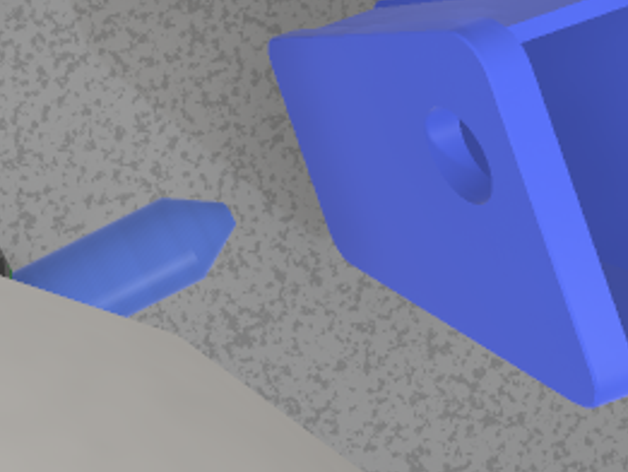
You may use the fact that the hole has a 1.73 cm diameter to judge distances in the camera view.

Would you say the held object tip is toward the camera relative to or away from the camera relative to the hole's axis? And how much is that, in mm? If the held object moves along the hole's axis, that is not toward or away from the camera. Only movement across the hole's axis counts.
12 mm away
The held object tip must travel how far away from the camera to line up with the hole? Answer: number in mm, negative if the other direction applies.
-12
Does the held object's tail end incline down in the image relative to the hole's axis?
yes
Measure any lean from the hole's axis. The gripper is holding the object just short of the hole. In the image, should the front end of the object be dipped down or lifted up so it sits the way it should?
down
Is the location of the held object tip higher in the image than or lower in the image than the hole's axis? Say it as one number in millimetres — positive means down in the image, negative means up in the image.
-3
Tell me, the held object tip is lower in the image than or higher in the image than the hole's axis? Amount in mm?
3 mm higher
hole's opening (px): [456, 155]
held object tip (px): [229, 213]
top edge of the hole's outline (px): [432, 108]
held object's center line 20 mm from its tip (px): [132, 262]
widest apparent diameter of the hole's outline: 109 px
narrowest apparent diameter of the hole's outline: 48 px
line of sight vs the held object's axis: 82°
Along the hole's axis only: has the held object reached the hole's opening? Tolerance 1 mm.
no
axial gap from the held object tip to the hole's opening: 37 mm
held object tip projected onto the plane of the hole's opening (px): [418, 147]
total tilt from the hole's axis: 8°
